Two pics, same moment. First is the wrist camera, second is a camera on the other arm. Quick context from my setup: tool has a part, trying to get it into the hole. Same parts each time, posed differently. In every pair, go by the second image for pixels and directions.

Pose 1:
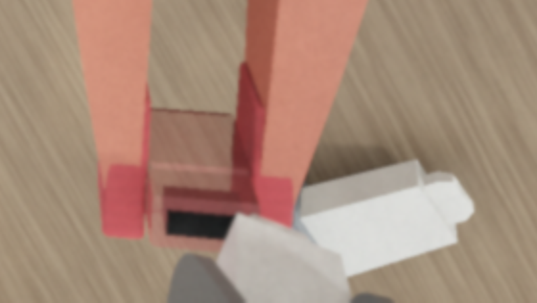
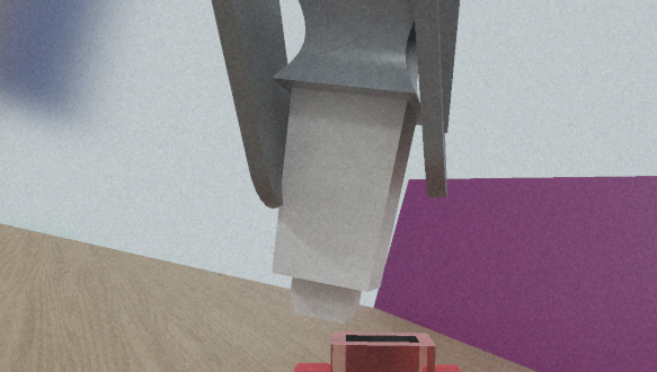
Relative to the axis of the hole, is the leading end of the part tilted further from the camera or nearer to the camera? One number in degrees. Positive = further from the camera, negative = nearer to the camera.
0
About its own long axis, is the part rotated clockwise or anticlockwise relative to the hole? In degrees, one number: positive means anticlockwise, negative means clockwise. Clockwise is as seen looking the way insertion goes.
-15
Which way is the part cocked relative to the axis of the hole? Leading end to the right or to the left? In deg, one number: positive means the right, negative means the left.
-9
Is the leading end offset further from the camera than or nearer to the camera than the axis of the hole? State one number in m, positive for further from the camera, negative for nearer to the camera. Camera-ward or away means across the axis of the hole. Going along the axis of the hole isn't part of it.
-0.0031
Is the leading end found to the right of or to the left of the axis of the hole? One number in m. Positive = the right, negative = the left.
-0.0089
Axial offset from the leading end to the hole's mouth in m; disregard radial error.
0.0037 m

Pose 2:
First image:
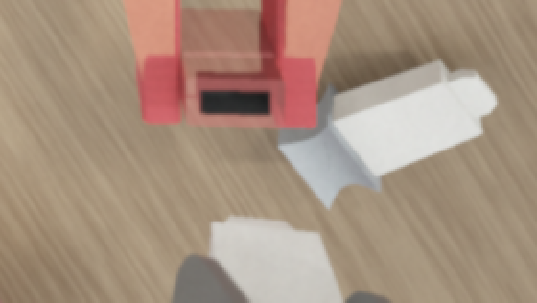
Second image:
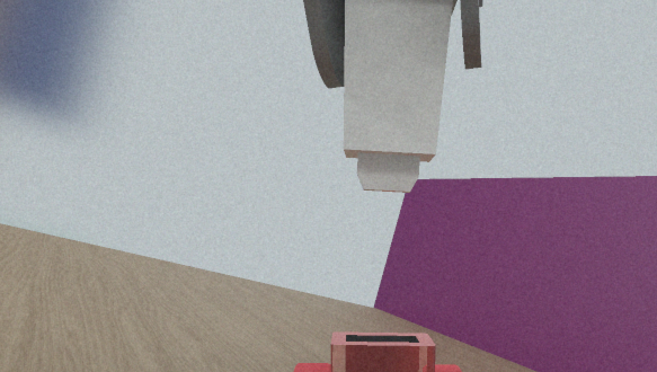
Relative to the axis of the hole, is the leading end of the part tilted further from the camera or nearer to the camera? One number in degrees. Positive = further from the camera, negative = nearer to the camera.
0
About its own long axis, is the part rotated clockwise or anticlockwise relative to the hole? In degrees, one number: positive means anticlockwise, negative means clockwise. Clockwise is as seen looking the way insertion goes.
-2
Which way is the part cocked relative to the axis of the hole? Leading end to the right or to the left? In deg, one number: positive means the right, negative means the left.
-2
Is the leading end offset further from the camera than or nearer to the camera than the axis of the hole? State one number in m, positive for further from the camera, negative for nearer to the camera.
0.0050
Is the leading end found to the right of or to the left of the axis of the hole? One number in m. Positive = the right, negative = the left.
0.0002
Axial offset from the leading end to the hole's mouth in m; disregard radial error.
0.0224 m

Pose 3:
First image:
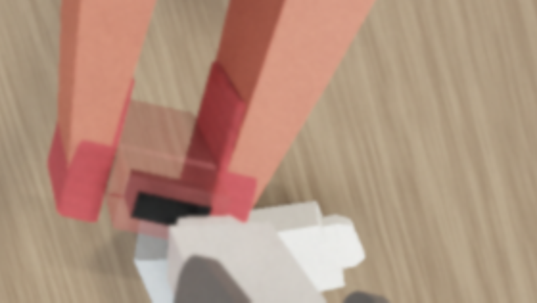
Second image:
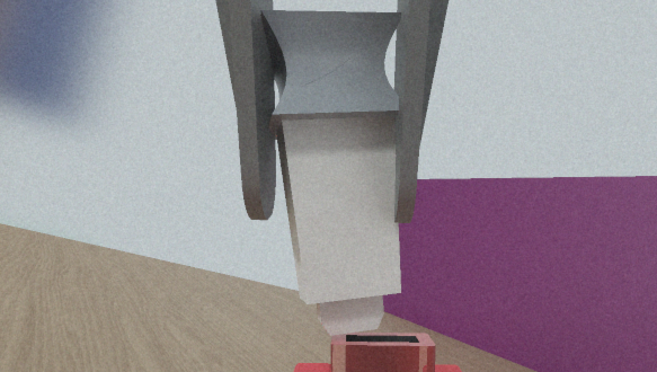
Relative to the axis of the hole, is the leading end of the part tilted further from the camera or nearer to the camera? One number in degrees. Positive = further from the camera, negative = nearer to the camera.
0
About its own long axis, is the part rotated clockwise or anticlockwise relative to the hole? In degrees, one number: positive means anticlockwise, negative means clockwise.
13
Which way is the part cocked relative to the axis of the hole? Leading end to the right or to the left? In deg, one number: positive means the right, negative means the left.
6
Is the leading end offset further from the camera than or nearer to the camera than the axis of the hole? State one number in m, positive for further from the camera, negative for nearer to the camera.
-0.0001
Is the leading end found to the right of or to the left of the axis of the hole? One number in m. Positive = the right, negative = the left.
-0.0045
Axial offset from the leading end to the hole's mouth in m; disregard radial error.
0.0011 m

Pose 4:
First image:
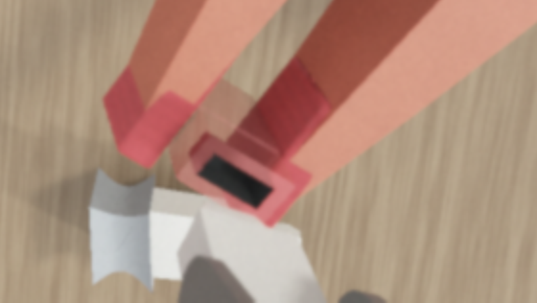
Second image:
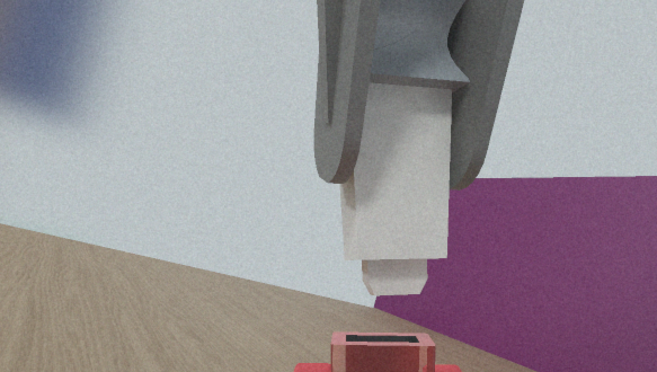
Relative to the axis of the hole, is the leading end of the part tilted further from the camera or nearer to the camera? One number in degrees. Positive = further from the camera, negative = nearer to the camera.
-4
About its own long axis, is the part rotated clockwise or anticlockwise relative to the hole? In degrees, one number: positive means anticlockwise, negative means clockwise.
14
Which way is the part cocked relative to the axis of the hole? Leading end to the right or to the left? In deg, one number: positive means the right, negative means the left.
2
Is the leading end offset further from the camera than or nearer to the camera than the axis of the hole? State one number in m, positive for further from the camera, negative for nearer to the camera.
0.0022
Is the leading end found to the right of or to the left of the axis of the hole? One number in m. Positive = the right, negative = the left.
0.0018
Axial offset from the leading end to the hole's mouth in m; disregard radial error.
0.0065 m

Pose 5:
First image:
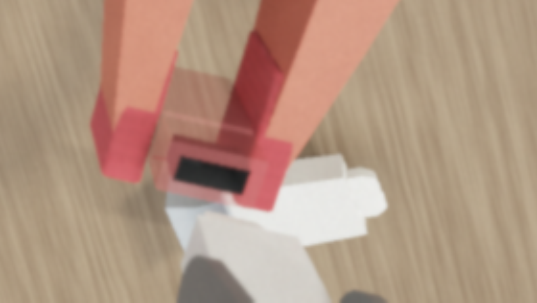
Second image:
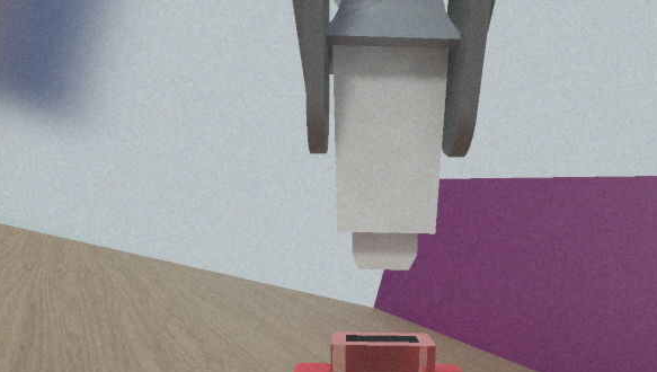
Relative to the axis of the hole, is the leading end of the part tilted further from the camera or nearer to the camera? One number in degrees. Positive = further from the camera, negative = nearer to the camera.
0
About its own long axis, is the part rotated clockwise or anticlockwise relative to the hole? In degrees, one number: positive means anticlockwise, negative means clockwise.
0
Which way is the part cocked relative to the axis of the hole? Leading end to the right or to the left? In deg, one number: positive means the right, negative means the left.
0
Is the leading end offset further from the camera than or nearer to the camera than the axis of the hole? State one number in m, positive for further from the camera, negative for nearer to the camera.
0.0000
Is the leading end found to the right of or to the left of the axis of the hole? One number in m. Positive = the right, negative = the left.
0.0000
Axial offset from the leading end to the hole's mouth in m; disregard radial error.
0.0106 m

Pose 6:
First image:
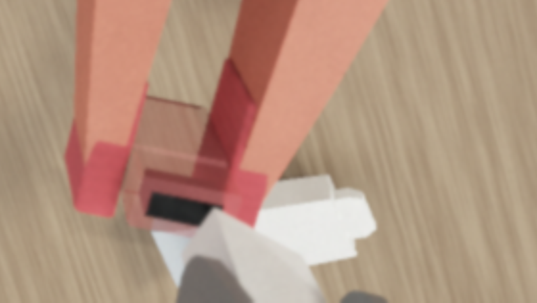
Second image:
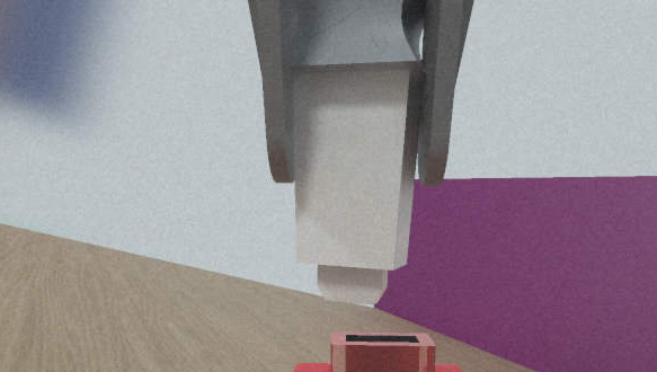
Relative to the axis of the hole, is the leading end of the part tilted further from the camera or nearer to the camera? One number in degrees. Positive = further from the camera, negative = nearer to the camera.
2
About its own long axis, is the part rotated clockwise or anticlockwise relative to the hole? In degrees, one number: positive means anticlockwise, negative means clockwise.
-18
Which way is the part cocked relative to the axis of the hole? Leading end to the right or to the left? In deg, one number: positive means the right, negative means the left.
-1
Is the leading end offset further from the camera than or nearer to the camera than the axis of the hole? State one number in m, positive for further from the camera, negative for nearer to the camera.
-0.0033
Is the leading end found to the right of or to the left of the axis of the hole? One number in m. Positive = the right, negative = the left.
-0.0046
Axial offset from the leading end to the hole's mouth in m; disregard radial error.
0.0061 m
